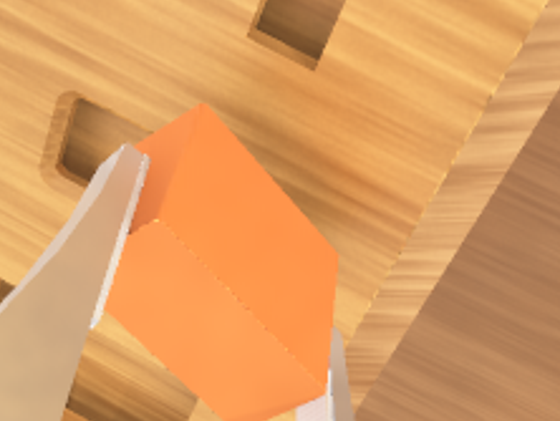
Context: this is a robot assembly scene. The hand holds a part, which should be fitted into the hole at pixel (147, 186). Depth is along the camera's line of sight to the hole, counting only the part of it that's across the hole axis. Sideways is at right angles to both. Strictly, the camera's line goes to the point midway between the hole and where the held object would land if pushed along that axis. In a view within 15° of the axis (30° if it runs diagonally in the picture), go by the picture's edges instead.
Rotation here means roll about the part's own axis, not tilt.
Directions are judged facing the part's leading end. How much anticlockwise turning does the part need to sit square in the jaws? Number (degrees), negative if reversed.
-6
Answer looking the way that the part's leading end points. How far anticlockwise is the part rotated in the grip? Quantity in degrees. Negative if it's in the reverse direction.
-6
